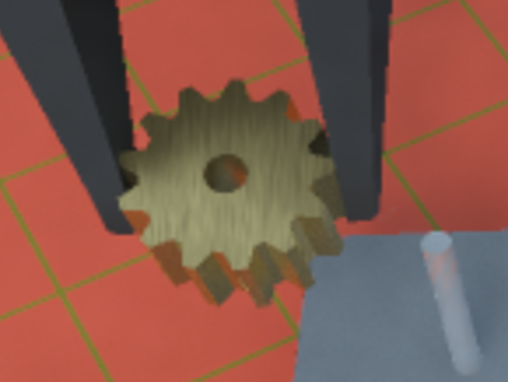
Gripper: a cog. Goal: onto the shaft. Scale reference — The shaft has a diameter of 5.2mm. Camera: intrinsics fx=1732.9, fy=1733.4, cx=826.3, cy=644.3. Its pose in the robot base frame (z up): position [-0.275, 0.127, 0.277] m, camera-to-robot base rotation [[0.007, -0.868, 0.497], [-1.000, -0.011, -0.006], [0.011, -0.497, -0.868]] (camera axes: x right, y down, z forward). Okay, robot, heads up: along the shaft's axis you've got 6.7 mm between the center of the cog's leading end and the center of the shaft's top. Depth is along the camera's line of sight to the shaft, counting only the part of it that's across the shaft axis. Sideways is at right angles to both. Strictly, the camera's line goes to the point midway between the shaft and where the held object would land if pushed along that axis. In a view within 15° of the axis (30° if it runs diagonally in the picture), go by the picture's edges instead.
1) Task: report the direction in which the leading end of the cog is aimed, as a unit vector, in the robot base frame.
[0.26, 0.04, -0.97]
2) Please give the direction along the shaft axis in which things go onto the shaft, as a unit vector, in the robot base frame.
[0.00, 0.00, -1.00]
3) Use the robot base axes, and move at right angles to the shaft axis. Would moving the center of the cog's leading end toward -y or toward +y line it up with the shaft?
-y
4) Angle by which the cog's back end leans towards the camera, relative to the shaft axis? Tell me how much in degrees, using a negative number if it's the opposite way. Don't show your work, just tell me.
15
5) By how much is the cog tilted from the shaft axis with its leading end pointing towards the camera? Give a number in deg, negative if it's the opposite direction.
-15
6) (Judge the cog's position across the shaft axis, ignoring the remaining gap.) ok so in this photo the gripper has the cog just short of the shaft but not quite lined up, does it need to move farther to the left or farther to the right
farther to the right
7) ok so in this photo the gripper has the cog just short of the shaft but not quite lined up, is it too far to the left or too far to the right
too far to the left
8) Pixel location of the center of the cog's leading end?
(248, 215)
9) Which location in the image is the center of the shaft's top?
(436, 242)
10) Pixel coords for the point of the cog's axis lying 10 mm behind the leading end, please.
(231, 184)
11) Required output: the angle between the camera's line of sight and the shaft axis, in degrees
44
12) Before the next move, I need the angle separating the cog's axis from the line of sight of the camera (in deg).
32
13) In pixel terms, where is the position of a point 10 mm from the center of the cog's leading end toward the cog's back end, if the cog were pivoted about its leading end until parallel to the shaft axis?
(231, 171)
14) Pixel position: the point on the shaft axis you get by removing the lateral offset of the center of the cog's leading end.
(428, 215)
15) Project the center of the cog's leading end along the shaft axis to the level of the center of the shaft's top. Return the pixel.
(259, 242)
